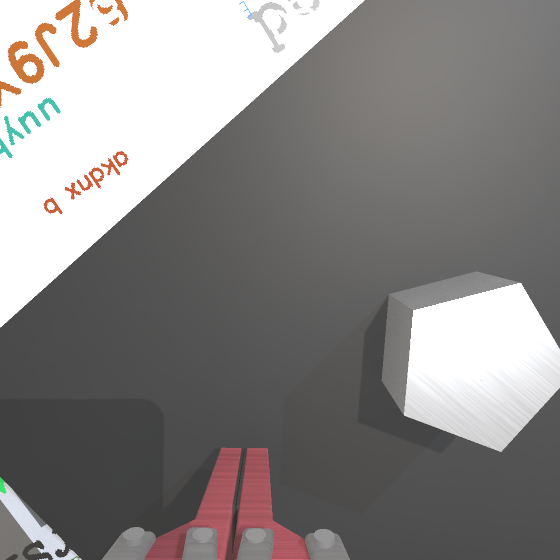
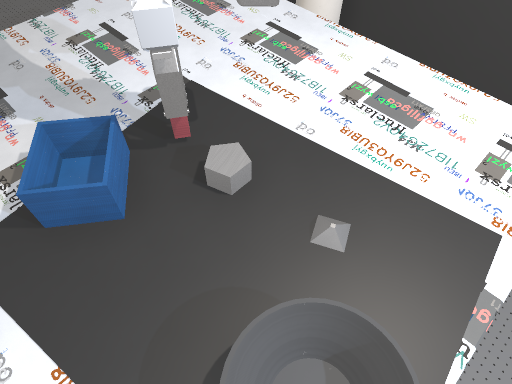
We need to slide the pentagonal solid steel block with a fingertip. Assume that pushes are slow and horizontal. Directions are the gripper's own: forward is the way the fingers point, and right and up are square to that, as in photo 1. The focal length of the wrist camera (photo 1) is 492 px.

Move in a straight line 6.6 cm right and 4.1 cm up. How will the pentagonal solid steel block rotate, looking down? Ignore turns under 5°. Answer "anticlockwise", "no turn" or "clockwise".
no turn
